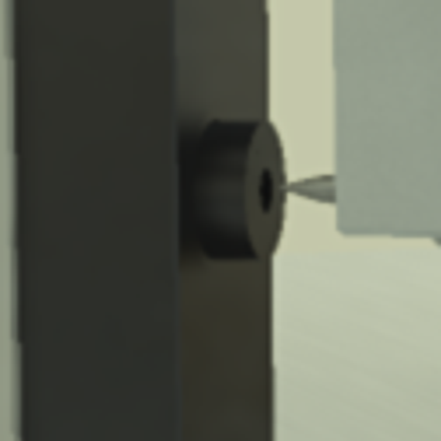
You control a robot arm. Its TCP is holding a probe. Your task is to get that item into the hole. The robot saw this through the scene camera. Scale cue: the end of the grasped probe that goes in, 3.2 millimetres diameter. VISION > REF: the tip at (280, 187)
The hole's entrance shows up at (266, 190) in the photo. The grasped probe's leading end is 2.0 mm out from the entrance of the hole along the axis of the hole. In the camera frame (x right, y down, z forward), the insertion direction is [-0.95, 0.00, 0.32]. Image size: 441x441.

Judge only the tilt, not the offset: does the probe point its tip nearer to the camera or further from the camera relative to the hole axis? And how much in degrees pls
Hard to tell from this view: probably between 31 degrees nearer and 2 degrees nearer. I'd look again from closer, or from another side.

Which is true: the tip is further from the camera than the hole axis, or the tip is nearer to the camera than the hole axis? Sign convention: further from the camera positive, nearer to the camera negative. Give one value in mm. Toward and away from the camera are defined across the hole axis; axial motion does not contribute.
-1.2

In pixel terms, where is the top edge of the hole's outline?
(266, 167)

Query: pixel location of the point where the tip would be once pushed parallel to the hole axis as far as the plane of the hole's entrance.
(263, 187)
